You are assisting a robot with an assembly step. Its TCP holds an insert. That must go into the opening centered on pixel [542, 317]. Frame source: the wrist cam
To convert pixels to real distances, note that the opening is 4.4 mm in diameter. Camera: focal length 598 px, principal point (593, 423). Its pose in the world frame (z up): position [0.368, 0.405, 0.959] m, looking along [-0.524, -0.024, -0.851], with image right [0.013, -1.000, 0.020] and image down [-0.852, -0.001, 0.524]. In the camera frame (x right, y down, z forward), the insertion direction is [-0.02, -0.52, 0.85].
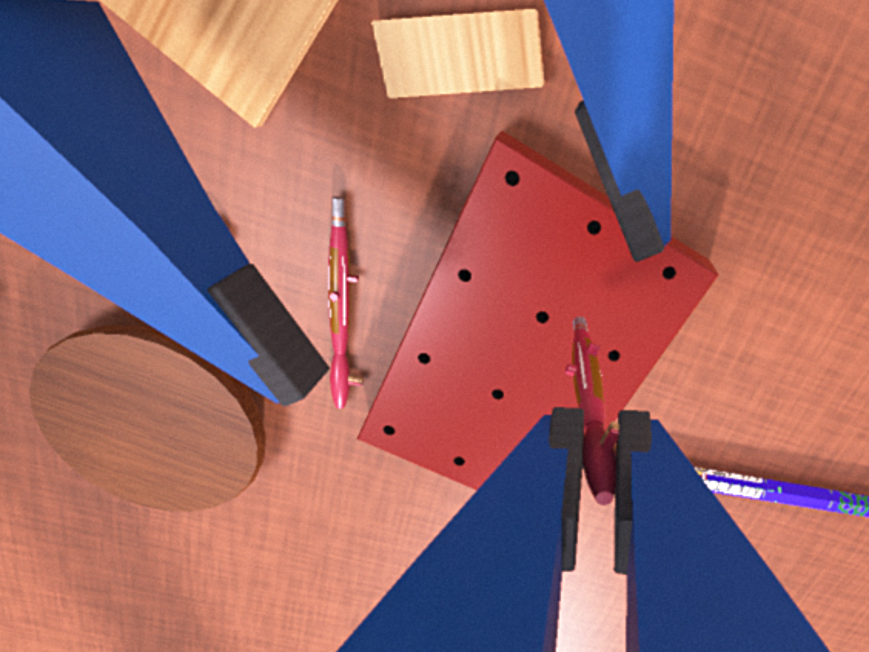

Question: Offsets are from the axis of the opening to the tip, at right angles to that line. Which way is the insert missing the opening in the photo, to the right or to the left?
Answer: It's missing it to the right.

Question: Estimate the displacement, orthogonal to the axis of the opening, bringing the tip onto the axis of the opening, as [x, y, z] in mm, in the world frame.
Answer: [-6.7, 12.2, 0.0]

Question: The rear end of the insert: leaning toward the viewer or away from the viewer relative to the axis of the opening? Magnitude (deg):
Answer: 3° away

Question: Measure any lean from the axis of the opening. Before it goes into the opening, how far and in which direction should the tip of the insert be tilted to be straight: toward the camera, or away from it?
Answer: 3° away from the camera

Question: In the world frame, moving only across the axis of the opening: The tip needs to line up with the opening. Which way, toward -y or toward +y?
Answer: +y

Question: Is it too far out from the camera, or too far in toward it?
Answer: Too far in toward the camera, 7.7 mm.

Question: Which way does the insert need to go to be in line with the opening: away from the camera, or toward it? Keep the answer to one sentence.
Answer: It needs to go away from the camera.

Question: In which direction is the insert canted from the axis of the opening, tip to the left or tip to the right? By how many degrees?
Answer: 4° left

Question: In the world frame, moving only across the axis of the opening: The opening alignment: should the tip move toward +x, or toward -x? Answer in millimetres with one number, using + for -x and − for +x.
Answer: +6.7
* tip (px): (579, 322)
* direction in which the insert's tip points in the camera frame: [-0.08, -0.57, 0.82]
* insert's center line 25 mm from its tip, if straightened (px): (579, 359)
